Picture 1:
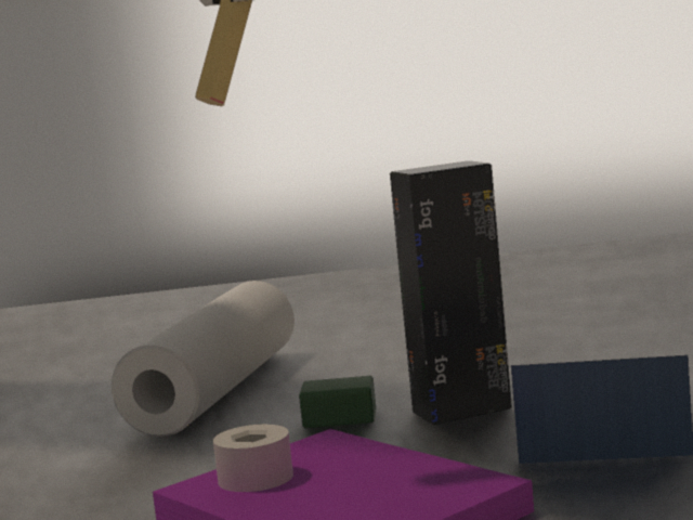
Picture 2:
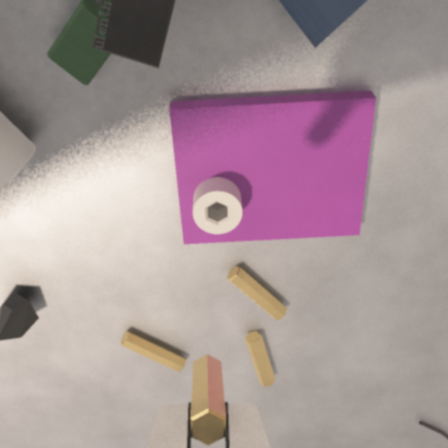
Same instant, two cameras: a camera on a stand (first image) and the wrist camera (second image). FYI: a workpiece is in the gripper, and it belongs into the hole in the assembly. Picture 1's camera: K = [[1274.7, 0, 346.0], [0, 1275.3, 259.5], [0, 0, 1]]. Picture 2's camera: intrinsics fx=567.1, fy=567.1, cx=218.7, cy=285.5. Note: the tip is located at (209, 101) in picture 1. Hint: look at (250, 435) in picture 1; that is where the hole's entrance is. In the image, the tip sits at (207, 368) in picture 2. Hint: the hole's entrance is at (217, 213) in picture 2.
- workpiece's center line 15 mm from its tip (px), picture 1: (224, 48)
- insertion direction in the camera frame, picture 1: [0.10, 0.98, 0.16]
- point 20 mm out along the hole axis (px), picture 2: (218, 239)
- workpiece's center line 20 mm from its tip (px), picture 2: (207, 397)
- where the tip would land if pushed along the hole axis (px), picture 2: (207, 208)
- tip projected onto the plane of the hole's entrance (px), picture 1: (248, 431)
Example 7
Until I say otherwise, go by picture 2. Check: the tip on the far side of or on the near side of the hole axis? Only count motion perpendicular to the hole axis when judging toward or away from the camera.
near side
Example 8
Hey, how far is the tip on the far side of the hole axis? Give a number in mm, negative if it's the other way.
-2.1
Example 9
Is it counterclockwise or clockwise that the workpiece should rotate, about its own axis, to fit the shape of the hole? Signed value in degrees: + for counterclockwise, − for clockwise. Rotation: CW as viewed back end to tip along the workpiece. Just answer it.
3
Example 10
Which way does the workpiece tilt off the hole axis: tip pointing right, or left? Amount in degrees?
1° left
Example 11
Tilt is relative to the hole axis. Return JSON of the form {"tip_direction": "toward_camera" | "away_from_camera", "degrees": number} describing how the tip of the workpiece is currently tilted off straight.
{"tip_direction": "away_from_camera", "degrees": 25}
